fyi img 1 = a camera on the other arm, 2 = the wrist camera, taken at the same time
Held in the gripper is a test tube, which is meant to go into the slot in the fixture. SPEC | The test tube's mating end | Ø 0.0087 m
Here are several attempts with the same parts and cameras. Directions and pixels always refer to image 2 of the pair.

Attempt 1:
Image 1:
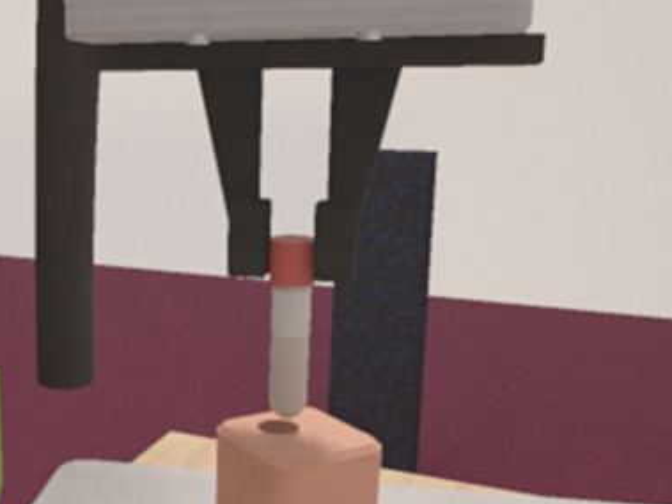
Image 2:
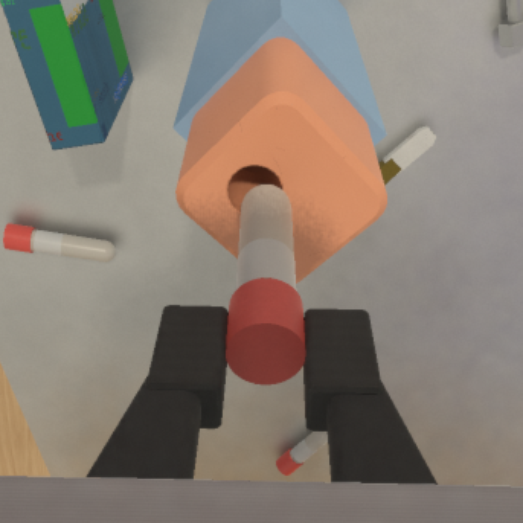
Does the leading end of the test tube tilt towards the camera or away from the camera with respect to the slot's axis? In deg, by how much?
Towards, 1°
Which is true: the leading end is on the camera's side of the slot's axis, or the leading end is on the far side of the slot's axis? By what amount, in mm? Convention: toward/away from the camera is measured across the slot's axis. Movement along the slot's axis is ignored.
0 mm
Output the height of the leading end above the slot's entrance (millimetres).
3 mm

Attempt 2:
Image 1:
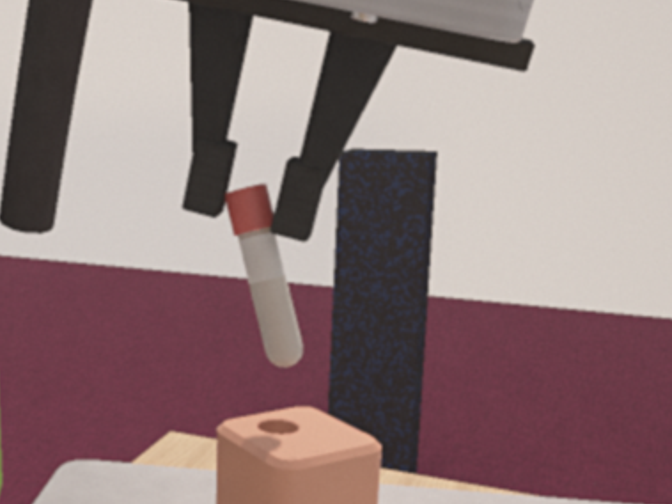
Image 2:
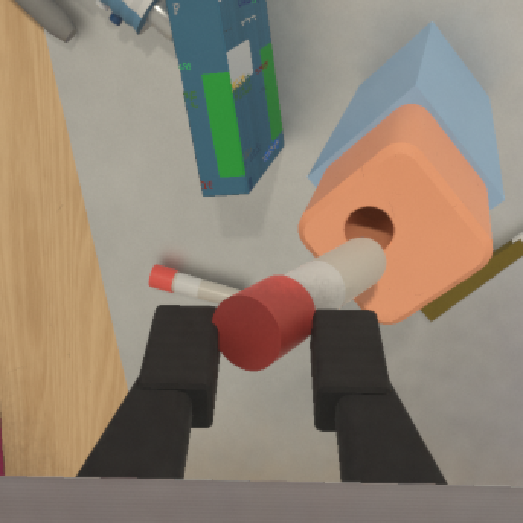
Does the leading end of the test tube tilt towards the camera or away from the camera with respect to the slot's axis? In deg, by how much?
Away, 5°
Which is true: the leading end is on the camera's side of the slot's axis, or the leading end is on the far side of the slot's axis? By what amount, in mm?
Camera's side, 1 mm
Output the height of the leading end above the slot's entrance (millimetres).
15 mm

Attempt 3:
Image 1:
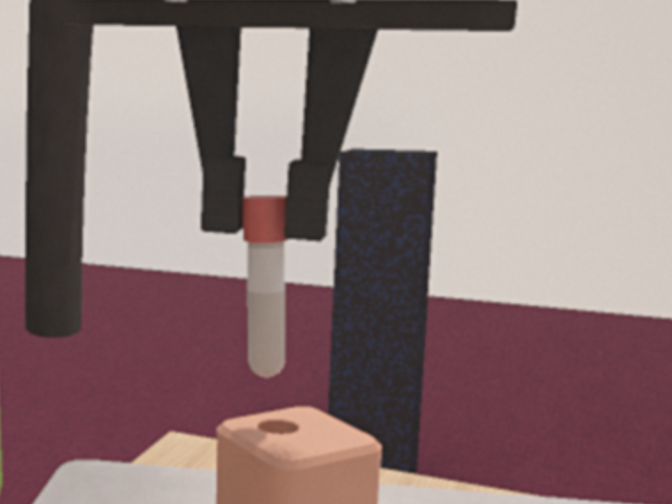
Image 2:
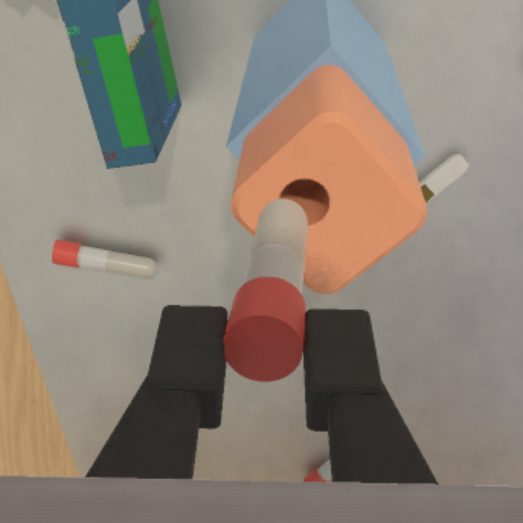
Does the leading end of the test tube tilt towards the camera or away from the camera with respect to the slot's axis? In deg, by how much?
Away, 2°
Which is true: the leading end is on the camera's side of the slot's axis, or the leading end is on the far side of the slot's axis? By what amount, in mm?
Camera's side, 3 mm
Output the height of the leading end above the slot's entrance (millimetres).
11 mm
